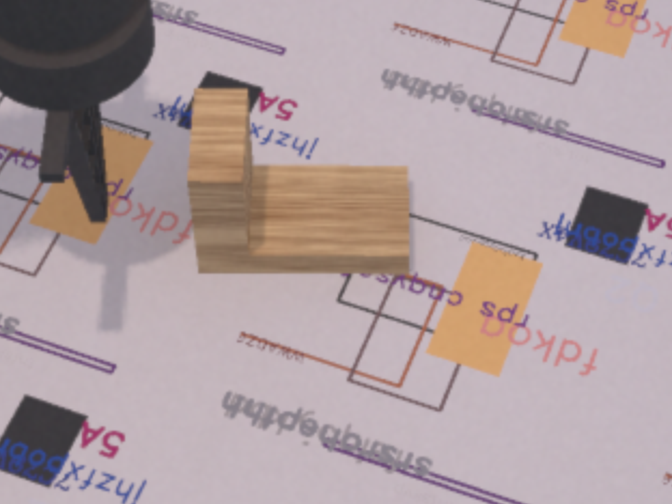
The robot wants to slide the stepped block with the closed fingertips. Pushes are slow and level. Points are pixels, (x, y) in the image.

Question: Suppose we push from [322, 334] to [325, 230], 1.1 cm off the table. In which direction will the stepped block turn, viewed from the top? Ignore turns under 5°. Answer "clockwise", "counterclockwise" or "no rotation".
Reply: counterclockwise

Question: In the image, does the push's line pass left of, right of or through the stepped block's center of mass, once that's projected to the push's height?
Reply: Right of it

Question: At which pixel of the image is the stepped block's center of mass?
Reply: [265, 197]

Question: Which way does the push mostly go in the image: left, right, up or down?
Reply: up
